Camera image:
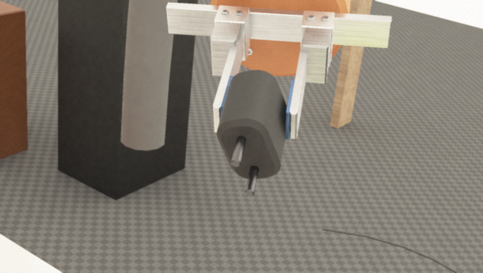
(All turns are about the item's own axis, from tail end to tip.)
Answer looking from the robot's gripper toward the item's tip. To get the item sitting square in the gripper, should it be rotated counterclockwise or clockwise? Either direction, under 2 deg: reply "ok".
Counterclockwise
